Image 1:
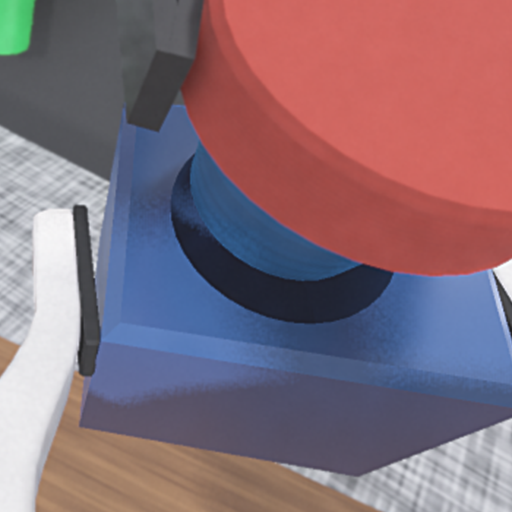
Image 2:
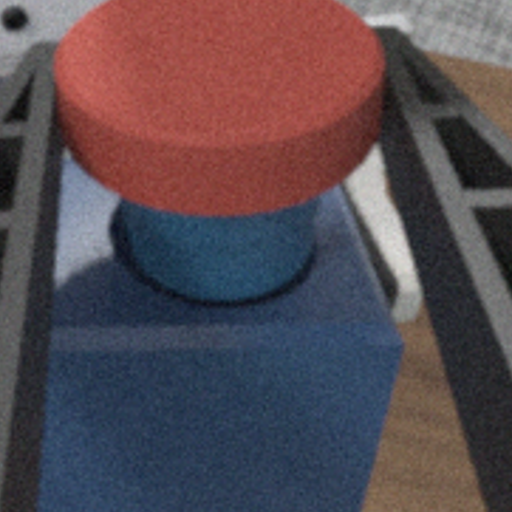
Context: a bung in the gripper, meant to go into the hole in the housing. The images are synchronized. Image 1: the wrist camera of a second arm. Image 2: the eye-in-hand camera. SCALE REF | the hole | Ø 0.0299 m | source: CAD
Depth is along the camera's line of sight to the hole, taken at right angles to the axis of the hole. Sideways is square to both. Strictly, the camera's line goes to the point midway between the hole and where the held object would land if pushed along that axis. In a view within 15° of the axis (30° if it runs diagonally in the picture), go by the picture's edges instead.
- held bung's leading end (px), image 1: (279, 195)
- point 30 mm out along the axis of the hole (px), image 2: (237, 52)
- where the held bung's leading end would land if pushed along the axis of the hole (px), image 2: (219, 246)
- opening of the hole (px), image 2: (212, 234)

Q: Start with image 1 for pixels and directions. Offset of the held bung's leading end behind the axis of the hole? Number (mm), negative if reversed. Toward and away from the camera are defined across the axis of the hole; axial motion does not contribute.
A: 2.0

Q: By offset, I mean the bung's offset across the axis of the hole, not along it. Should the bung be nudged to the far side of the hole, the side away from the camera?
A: No
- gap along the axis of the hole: 1.7 mm
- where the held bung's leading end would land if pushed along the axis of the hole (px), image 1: (275, 201)

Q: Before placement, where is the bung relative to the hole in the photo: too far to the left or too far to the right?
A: It's too far to the left.
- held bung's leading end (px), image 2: (221, 237)
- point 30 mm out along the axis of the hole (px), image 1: (380, 64)
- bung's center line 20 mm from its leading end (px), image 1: (360, 103)
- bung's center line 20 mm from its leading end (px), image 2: (218, 117)

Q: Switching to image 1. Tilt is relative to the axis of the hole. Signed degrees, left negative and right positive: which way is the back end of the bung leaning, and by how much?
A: +6°
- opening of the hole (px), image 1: (281, 218)

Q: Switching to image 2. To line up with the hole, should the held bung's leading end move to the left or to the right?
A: left

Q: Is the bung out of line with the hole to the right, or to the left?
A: right

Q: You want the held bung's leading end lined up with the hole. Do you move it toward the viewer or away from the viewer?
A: away

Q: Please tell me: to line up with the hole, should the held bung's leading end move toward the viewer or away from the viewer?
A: away
